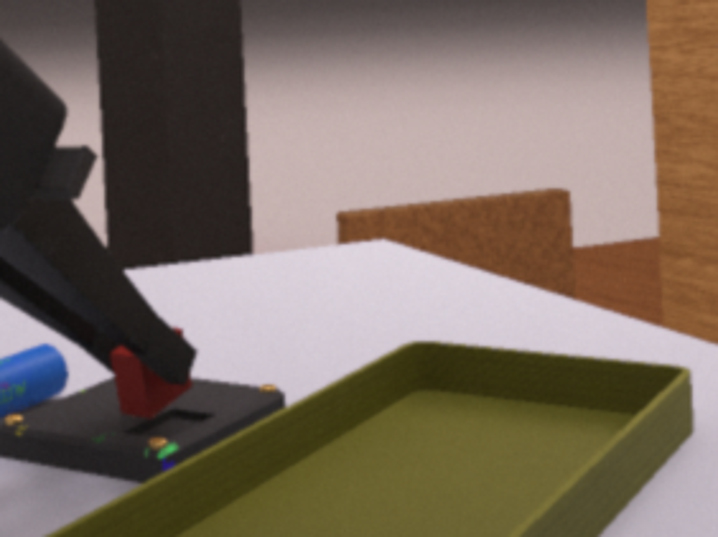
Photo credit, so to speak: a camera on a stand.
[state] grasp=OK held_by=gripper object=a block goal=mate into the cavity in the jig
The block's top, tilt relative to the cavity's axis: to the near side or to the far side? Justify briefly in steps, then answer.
If it were straight, the block would be seen about 74° from end-on
It's seen about 65° from end-on
Its top leans 74 - 65 = 9° to the near side, so its bottom points to the far side
=> Near side

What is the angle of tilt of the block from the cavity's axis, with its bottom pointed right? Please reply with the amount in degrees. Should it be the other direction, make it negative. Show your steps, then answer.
Bottom at [157, 400]
10 mm back along its center line: [152, 373]
If it were straight, that would be at [155, 371]
The difference has a component of 3.4 px left
At about 2.89 px/mm, that's 3.4 / 2.89 = 1.2 mm
Its top leans asin(1.2 / 10) = 7° that way, so its bottom points right
=> 7

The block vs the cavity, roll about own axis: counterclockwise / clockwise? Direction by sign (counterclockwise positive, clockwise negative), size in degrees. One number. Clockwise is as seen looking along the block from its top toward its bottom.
-3

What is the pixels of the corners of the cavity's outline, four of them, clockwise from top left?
[121, 432], [173, 408], [217, 414], [167, 439]

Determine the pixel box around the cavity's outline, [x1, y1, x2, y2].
[121, 408, 217, 439]

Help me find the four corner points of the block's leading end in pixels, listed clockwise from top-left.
[121, 413], [163, 382], [192, 387], [150, 419]

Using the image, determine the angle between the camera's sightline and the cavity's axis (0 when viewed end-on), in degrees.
73

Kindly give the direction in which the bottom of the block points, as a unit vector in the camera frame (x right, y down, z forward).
[0.16, 0.97, 0.16]

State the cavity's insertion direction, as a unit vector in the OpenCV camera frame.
[0.05, 1.00, -0.01]

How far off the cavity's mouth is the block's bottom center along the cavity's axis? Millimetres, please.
7.1 mm

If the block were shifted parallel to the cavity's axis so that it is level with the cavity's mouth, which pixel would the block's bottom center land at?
[158, 421]
